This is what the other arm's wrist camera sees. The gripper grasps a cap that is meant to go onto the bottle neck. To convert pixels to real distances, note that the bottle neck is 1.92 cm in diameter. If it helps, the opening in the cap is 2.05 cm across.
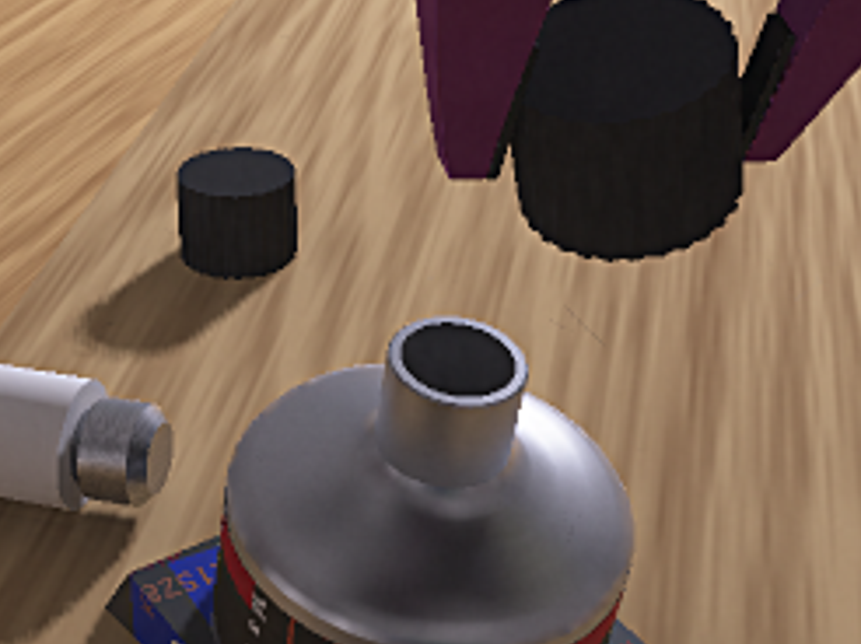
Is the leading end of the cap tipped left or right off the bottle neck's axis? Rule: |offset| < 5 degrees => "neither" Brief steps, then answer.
Leading end at (629, 187)
10 mm back along its center line: (622, 119)
If it were straight, that would be at (647, 114)
The difference has a component of 23.4 px left
At about 9.05 px/mm, that's 23.4 / 9.05 = 2.6 mm
Its rear end leans asin(2.6 / 10) = 15° that way, so its leading end points right
Final answer: Right
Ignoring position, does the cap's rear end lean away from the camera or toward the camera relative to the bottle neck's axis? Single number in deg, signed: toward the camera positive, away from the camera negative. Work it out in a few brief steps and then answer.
If it were straight, the cap would be seen about 57° from end-on
It's seen about 50° from end-on
Its rear end leans 57 - 50 = 7° toward the camera, so its leading end points away from the camera
Final answer: 7
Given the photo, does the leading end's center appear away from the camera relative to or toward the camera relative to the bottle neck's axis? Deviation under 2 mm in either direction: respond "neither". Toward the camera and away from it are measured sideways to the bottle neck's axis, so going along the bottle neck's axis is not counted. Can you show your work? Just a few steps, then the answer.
Leading end at (629, 187), bottle neck at (458, 359)
Gap along the axis ≈ 39.6 mm
Pushed straight on, it lands at (565, 441)
Its miss has a component of 55.7 px toward the camera
Scale that way ≈ 4.84 px/mm
Offset = 55.7 / 4.84 = 11.5 mm
Final answer: Toward
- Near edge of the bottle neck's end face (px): (446, 403)
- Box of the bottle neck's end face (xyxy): [387, 315, 528, 406]
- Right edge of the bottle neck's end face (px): (528, 375)
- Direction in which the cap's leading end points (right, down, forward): [0.21, 0.74, 0.64]
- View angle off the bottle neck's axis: 51 degrees
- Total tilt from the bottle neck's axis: 17 degrees
